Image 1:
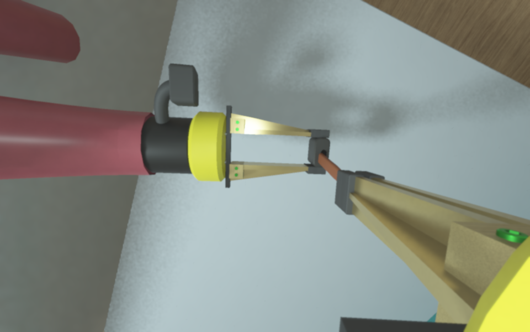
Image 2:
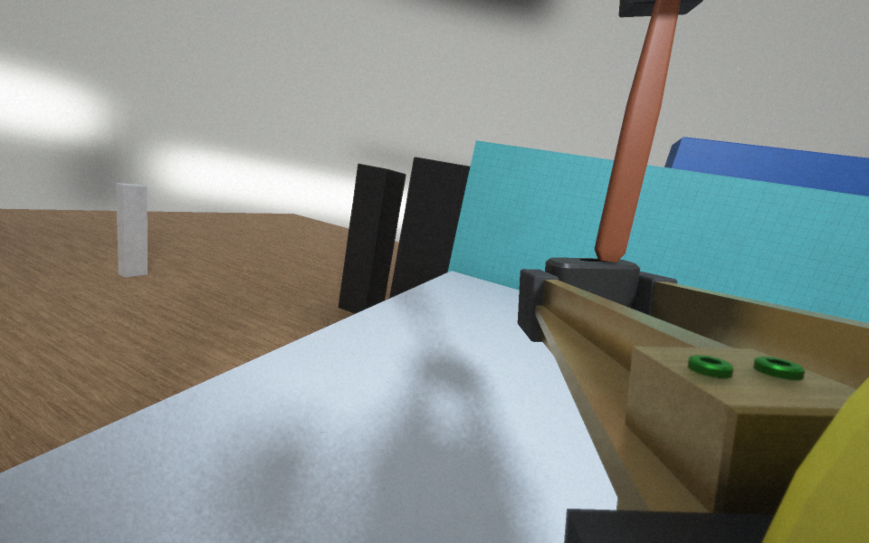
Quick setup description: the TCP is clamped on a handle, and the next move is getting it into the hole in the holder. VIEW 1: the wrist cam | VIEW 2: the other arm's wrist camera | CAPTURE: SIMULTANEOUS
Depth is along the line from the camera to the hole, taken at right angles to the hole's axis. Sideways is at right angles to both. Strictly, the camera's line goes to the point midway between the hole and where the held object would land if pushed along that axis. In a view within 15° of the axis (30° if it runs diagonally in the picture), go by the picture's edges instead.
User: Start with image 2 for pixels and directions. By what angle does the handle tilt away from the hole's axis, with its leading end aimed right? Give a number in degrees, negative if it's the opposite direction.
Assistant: -5
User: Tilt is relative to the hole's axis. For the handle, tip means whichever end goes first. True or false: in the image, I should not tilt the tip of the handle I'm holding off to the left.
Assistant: True
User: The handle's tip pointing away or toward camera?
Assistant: toward
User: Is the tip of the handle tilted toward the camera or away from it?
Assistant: toward
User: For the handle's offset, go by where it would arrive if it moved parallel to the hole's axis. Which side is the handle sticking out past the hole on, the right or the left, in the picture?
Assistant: right
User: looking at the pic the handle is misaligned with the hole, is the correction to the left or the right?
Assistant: to the left
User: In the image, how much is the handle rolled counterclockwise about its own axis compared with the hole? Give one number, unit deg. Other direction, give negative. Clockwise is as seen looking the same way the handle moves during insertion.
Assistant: 0
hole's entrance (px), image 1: (323, 155)
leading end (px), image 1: (319, 157)
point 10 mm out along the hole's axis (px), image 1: (325, 156)
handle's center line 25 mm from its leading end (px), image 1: (325, 162)
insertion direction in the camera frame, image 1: [0.02, -0.16, 0.99]
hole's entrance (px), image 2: (597, 260)
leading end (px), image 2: (607, 260)
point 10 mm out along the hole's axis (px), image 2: (600, 236)
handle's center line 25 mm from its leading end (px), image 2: (621, 199)
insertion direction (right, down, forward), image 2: [-0.02, 0.98, 0.20]
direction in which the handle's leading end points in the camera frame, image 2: [-0.12, 0.97, 0.20]
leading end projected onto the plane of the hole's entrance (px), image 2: (607, 262)
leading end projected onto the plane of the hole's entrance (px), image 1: (319, 157)
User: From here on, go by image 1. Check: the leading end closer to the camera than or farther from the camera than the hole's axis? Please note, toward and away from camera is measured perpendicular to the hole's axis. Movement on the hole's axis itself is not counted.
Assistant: closer
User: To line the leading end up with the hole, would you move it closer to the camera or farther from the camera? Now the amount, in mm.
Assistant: 3.3 mm farther
